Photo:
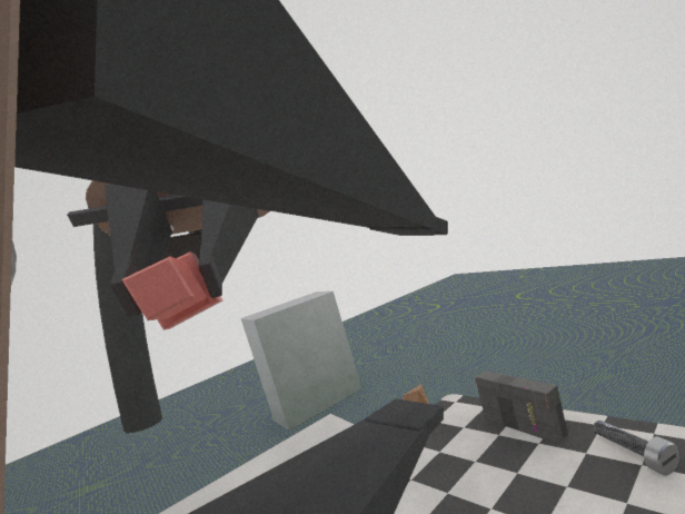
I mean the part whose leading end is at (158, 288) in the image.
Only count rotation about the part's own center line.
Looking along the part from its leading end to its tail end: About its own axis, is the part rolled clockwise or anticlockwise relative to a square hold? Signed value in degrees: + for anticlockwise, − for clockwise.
16
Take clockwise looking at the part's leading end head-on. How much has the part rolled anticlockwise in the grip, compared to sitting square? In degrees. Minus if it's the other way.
16
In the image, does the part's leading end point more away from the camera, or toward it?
Toward
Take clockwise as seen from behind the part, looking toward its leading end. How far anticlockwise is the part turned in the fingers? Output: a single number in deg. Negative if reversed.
-16
